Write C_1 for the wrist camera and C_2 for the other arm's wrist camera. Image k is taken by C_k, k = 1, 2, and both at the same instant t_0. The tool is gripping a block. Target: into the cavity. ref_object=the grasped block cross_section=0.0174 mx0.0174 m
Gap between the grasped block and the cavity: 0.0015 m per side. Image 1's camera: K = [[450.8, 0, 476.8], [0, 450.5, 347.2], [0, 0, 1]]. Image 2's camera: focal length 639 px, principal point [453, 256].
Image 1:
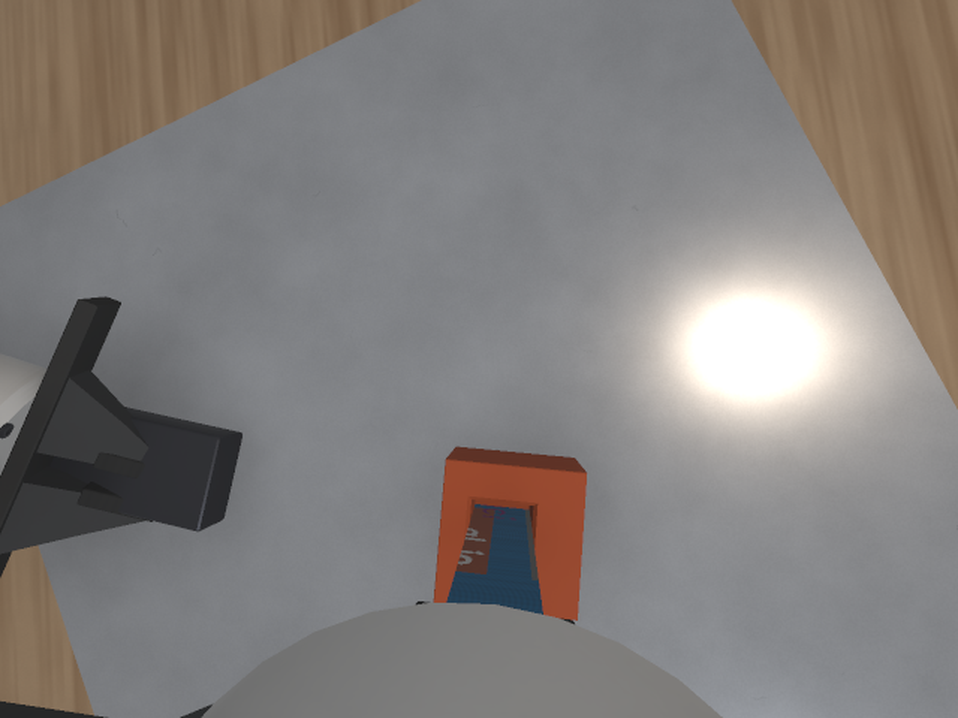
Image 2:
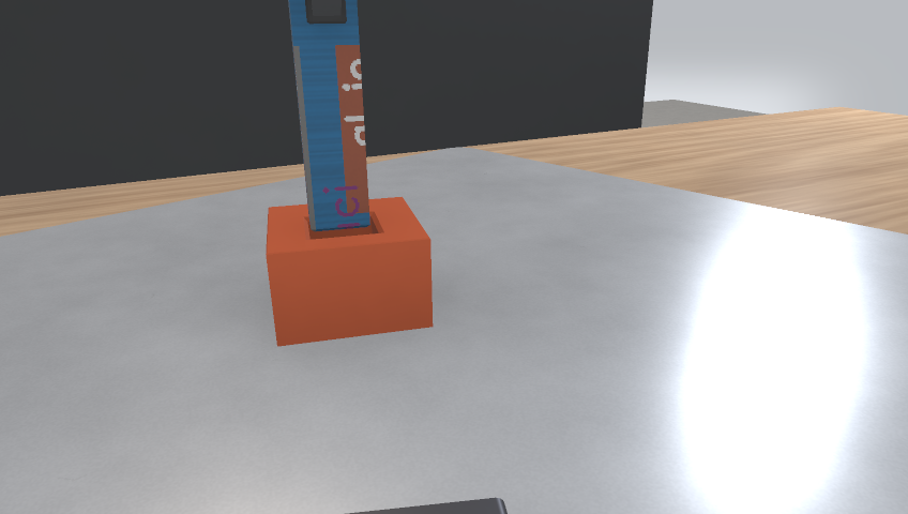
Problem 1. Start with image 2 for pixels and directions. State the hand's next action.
It's lined up and straight, so slide it straight in.
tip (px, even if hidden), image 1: [500, 533]
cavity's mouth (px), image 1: [499, 535]
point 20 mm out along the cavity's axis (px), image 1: [498, 559]
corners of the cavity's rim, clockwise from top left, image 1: [471, 500], [533, 506], [529, 571], [466, 564]
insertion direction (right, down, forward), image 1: [0.08, 0.07, 0.99]
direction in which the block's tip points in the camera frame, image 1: [0.08, 0.07, 0.99]
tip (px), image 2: [338, 221]
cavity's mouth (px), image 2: [342, 224]
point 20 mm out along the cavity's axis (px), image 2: [337, 161]
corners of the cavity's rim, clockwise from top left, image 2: [307, 217], [370, 212], [379, 231], [310, 238]
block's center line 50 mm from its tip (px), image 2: [325, 52]
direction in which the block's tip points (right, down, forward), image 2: [0.01, 0.93, 0.36]
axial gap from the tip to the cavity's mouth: 0.10 cm
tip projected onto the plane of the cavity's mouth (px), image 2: [338, 224]
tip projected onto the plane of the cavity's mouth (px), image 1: [500, 532]
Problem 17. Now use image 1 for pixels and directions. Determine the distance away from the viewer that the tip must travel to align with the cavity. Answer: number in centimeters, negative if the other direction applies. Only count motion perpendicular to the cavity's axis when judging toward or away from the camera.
0.10
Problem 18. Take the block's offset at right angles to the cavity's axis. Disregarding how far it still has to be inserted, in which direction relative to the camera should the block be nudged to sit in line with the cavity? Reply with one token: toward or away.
away
